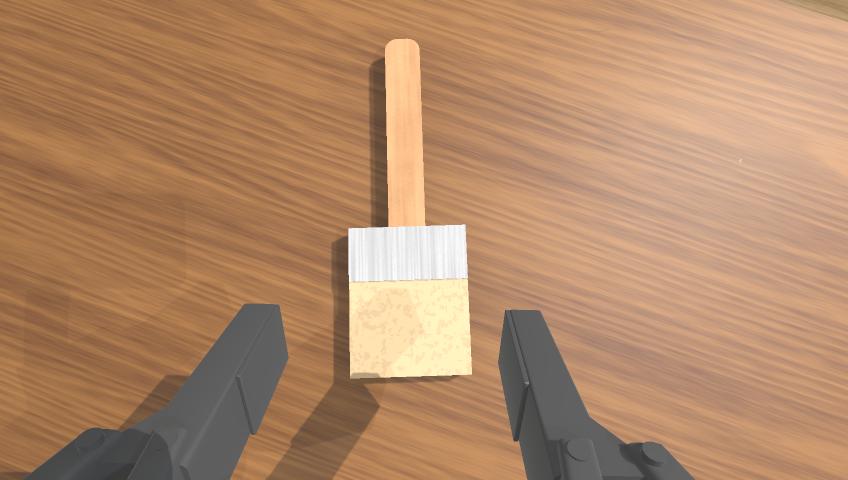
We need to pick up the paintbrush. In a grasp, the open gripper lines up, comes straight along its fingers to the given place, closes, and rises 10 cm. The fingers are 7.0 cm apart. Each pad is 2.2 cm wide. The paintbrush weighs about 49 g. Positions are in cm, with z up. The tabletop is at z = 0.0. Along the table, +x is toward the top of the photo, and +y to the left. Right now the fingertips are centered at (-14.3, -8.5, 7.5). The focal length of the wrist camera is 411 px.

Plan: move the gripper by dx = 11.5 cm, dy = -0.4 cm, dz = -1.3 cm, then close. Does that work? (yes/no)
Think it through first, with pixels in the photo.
Open fingertips: (318, 27) and (497, 31)
Their height above the table: 6.3 cm
Way in: clear.
Between the pads: nothing. They close 5.4 cm short of it.
Answer: no

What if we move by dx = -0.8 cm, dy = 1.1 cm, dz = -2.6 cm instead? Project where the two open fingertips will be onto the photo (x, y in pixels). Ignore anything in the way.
(279, 345) and (461, 350)

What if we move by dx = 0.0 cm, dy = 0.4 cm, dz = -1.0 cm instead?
(283, 329) and (485, 334)
